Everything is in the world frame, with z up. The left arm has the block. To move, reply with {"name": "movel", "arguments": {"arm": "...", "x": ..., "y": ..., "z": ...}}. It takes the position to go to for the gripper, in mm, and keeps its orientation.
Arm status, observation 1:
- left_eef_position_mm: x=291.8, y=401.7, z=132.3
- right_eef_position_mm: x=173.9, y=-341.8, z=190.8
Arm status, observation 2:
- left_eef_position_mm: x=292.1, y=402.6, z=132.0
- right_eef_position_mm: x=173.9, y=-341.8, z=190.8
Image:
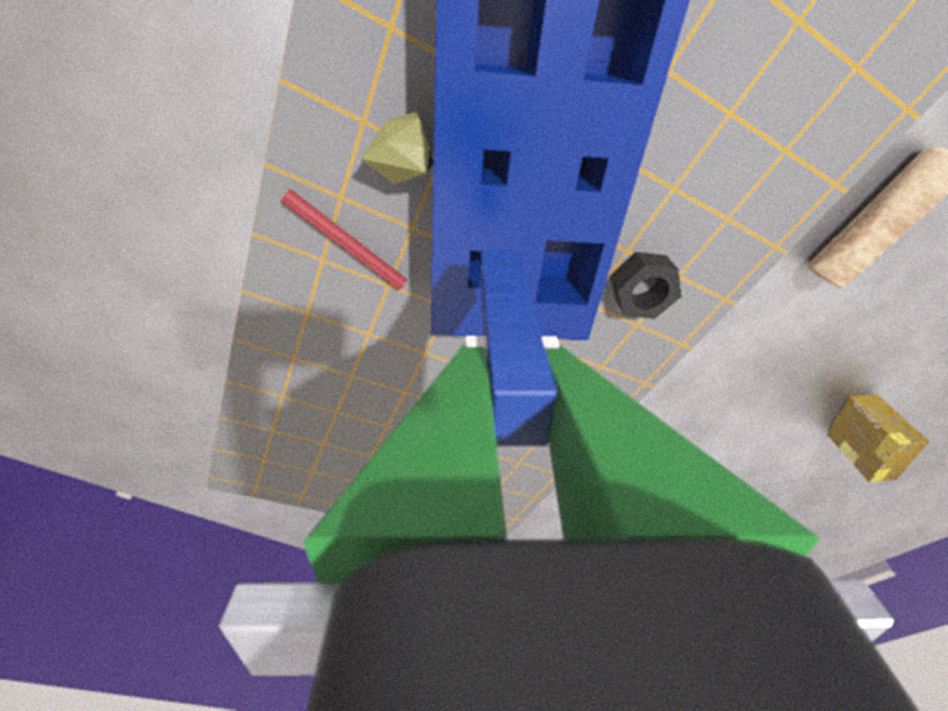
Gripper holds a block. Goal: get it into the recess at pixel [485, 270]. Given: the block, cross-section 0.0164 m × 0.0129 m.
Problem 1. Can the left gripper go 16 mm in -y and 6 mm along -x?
{"name": "movel", "arguments": {"arm": "left", "x": 286.1, "y": 386.6, "z": 132.0}}
